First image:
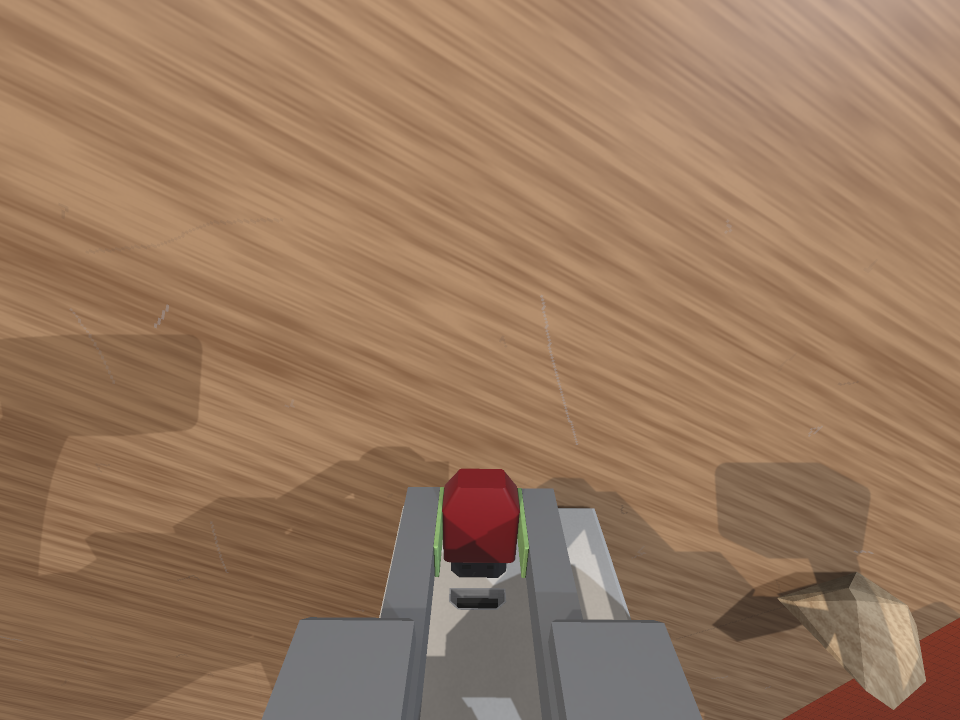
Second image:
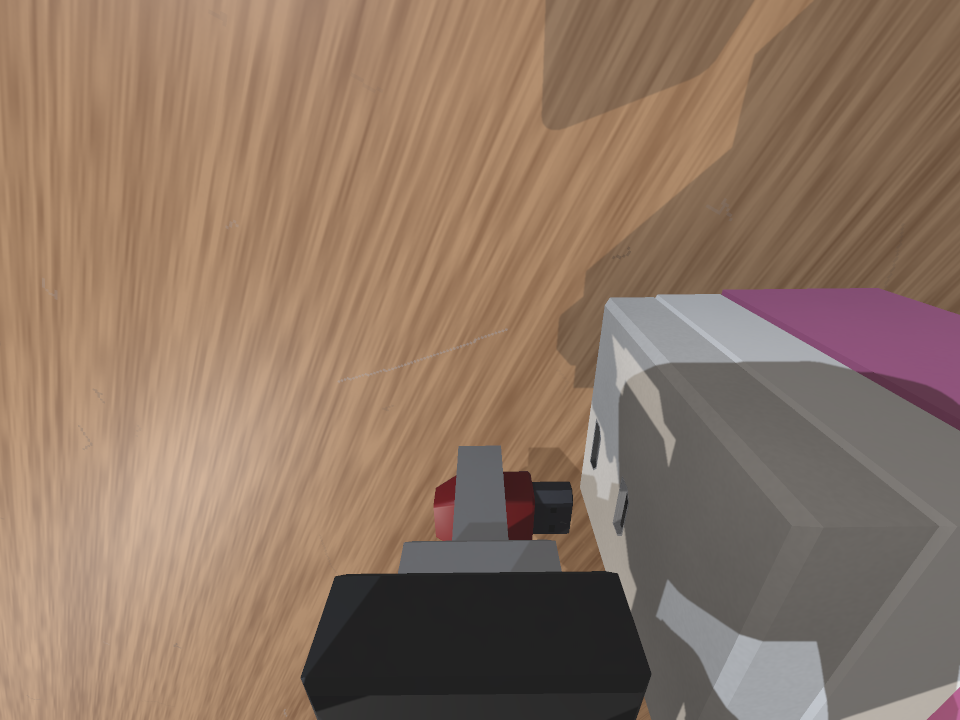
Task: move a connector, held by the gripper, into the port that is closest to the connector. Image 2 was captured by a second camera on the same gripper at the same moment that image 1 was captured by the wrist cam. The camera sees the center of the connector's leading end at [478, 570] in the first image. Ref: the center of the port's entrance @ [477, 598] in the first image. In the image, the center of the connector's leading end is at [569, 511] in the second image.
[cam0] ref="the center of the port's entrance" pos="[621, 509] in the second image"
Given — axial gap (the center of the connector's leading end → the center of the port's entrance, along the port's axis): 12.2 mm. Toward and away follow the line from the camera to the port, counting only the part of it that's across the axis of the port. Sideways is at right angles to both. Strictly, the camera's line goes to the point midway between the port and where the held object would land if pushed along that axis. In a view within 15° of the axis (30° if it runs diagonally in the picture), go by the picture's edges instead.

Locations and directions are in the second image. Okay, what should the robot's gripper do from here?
It's lined up and straight, so push it straight in.

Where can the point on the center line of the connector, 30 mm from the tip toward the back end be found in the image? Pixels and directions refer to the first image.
[481, 482]

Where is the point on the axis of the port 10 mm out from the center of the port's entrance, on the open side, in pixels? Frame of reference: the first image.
[478, 574]

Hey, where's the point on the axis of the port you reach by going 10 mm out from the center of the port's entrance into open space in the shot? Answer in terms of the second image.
[578, 510]

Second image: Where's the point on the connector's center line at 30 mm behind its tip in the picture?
[440, 512]

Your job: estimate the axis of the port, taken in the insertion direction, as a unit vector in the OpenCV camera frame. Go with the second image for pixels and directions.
[1.00, -0.01, 0.00]

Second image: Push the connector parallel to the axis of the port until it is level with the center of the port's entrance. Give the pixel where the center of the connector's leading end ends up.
[621, 510]

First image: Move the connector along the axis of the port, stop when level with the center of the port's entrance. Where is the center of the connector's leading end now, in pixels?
[477, 599]
